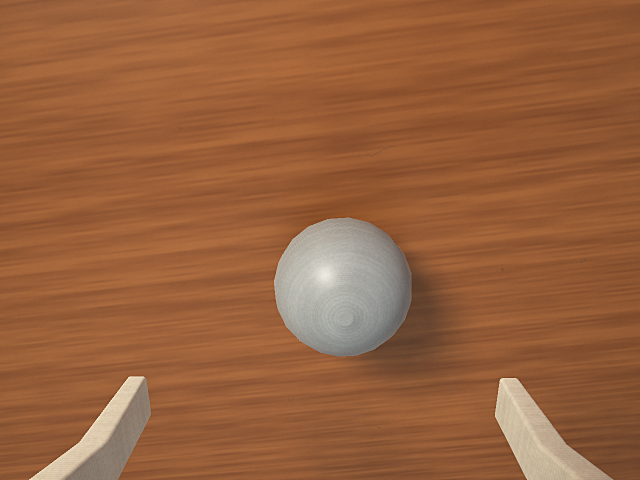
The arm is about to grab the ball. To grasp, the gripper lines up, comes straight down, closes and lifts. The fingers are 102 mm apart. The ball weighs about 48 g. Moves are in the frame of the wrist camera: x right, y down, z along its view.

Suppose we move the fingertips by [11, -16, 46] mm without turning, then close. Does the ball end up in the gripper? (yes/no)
yes
